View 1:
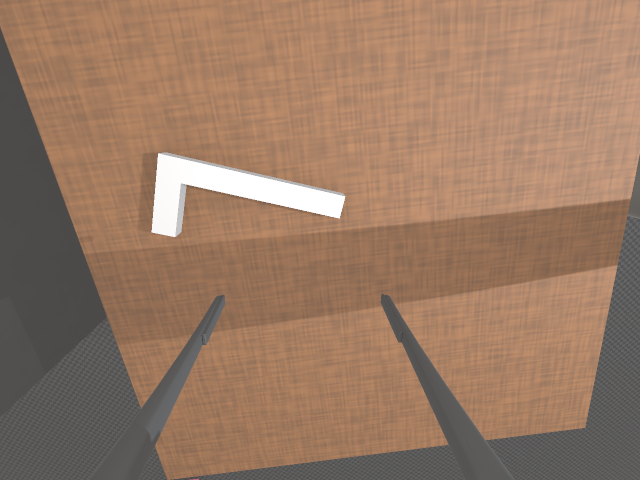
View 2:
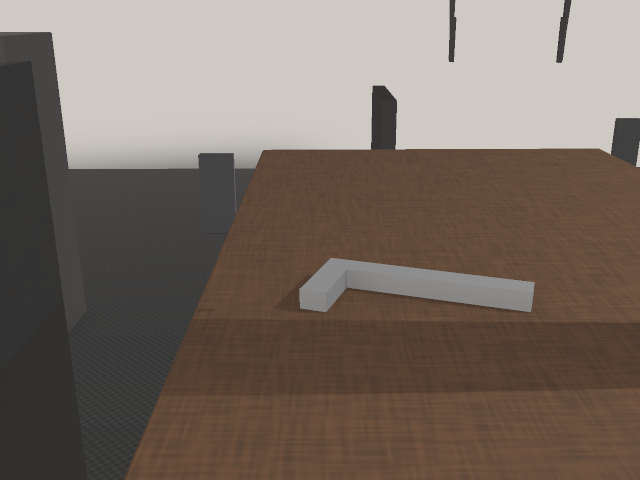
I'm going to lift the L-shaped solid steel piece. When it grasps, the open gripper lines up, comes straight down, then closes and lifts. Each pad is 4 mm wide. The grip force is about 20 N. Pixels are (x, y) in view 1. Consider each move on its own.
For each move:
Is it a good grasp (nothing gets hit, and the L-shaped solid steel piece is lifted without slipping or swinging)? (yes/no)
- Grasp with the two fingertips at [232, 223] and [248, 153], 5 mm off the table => yes
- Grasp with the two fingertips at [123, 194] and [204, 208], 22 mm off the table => no
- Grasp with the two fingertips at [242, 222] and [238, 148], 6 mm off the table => yes
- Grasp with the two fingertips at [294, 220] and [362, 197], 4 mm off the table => no
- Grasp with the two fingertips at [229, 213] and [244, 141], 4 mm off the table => yes
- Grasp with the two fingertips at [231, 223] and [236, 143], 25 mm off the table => no
